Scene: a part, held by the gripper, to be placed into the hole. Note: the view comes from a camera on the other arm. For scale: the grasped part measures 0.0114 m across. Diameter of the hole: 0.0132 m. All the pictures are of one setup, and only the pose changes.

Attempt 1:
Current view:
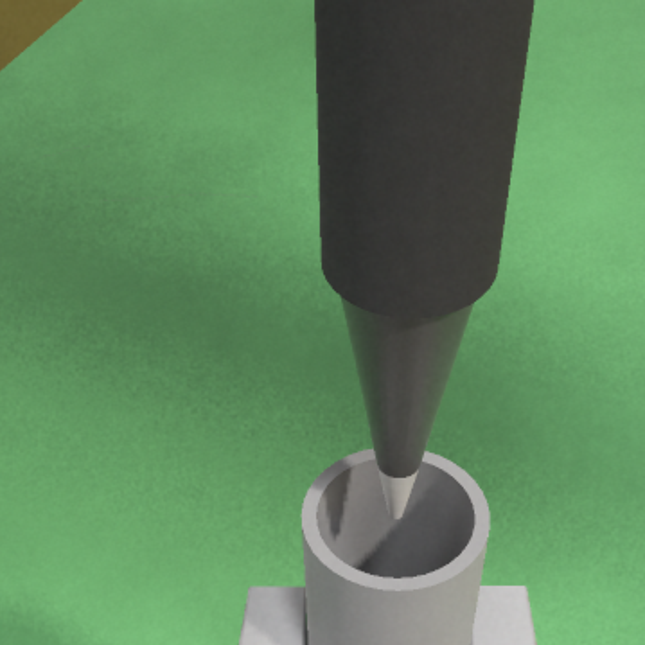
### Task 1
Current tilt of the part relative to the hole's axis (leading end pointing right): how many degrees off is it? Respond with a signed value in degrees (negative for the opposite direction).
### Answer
0
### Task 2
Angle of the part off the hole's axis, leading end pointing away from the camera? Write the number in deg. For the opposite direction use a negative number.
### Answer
0
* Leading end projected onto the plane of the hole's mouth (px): [395, 515]
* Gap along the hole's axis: 0 mm

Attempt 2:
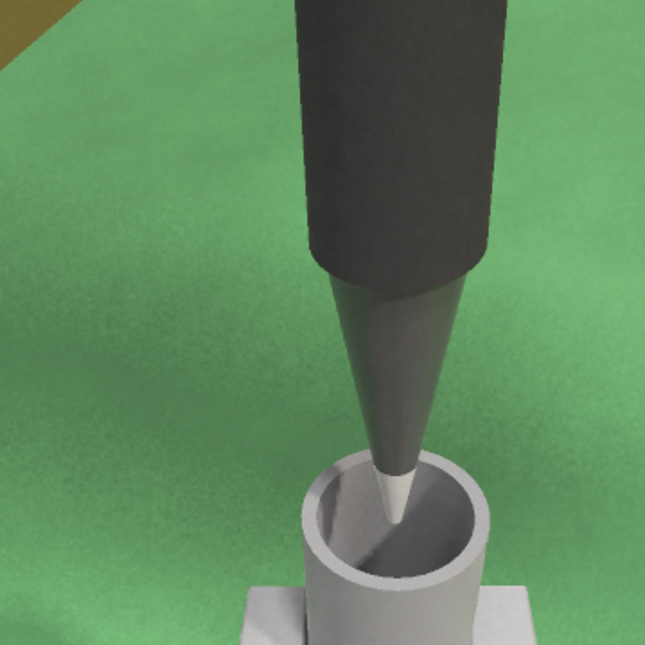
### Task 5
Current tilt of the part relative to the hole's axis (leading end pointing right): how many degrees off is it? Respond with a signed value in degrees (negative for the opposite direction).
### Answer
2
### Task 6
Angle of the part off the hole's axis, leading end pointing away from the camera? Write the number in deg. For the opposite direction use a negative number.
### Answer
-5
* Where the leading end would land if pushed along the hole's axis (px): [394, 529]
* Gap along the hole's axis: 1 mm
